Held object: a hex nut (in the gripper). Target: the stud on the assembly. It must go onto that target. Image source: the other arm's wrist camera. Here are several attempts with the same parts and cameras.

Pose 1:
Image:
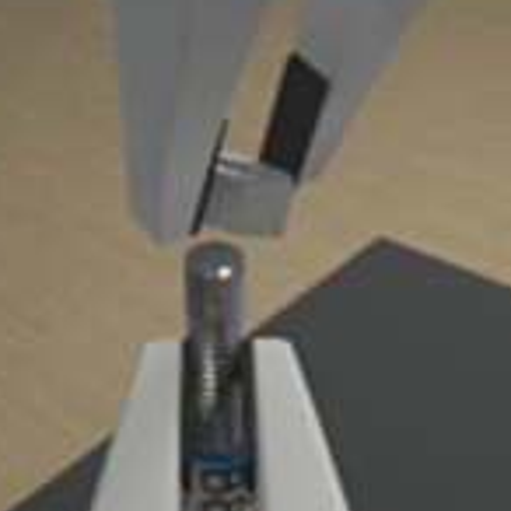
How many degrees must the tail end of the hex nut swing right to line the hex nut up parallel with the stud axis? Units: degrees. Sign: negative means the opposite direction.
-14

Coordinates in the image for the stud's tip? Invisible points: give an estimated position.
(214, 255)

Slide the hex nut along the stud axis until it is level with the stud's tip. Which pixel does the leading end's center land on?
(228, 249)

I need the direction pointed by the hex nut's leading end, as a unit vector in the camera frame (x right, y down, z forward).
[-0.23, 0.96, 0.13]

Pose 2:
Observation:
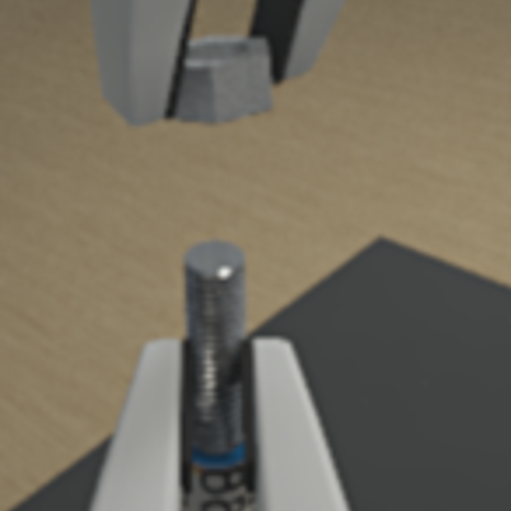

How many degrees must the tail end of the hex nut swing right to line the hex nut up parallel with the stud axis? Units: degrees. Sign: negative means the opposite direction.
5

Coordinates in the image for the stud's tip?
(214, 255)

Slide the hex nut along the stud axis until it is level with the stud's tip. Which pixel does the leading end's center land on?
(218, 244)

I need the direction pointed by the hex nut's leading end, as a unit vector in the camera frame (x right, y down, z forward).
[0.10, 0.95, 0.30]

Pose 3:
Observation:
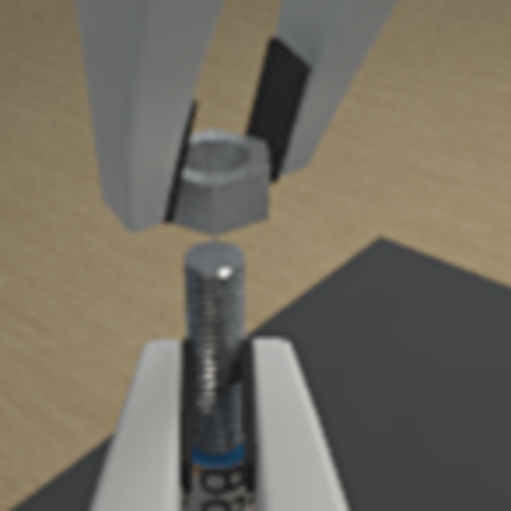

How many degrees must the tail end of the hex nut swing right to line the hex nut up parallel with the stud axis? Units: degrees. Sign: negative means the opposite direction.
0

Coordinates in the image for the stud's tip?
(214, 255)

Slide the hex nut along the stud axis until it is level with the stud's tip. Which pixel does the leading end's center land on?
(214, 255)

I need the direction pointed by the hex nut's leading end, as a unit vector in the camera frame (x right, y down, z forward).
[0.01, 0.91, 0.42]

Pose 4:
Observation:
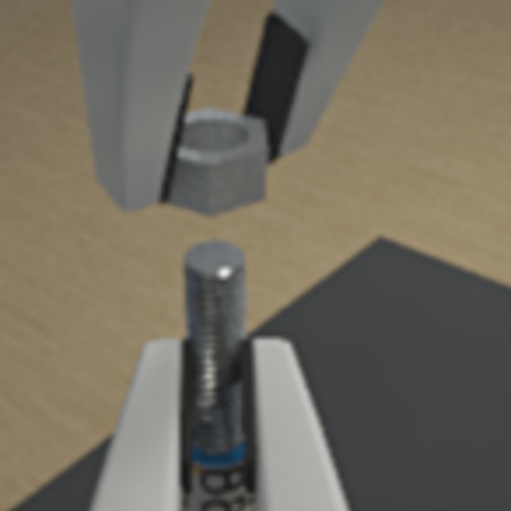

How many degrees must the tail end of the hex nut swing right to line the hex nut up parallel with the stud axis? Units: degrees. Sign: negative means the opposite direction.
0

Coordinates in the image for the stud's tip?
(214, 255)

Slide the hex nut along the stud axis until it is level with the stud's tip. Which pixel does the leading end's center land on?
(211, 262)

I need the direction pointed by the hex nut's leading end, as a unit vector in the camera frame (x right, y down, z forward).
[0.01, 0.91, 0.42]

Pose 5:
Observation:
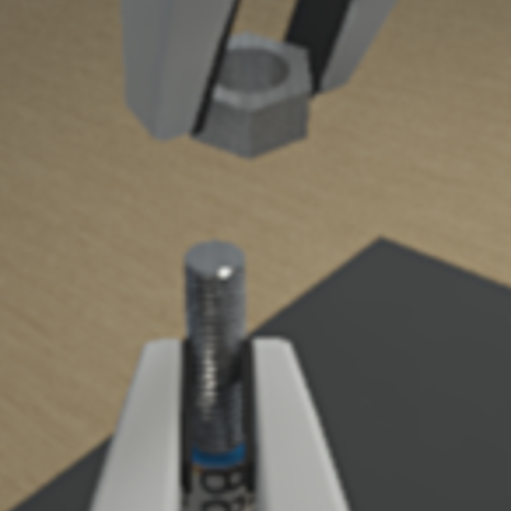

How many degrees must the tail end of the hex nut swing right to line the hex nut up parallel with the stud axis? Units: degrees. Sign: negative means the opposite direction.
-1

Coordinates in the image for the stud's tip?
(214, 255)

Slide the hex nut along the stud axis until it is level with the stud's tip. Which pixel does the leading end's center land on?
(246, 277)

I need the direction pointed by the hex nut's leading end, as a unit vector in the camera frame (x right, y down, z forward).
[0.00, 0.79, 0.61]

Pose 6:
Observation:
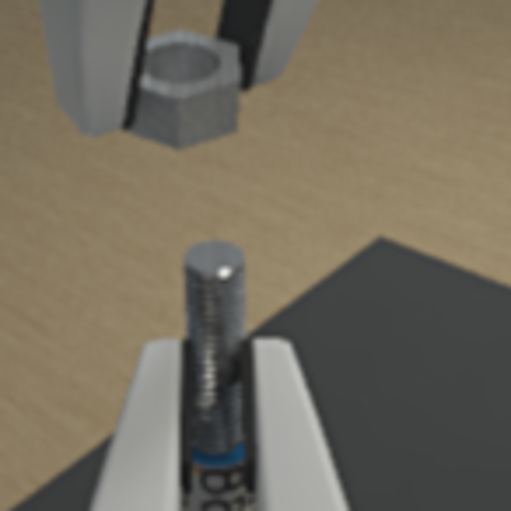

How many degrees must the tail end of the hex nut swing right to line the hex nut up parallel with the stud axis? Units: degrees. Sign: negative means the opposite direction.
-1

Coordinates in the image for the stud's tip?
(214, 255)

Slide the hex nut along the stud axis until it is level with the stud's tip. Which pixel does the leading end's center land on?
(184, 269)

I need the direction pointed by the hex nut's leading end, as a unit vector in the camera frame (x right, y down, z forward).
[-0.01, 0.83, 0.55]

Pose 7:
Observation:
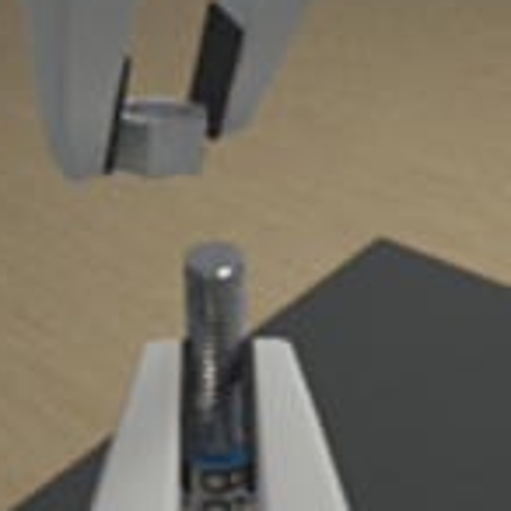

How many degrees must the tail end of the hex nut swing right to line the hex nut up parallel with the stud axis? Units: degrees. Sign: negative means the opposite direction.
-4

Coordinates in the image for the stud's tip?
(214, 255)

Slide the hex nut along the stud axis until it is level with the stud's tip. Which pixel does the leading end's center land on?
(155, 222)

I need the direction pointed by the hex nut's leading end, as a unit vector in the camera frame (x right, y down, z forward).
[-0.06, 0.97, 0.24]
